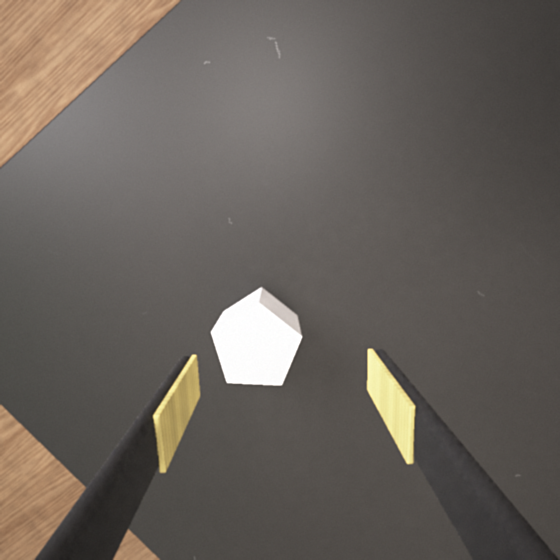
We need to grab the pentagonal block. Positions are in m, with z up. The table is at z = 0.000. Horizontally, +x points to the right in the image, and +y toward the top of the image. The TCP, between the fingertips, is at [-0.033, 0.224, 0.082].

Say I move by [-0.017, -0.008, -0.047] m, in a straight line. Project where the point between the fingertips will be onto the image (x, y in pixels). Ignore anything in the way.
[249, 346]

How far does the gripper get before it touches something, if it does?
All the way

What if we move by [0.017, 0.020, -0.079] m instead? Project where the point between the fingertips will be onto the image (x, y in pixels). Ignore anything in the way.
[309, 284]

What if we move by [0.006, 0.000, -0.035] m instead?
[293, 340]
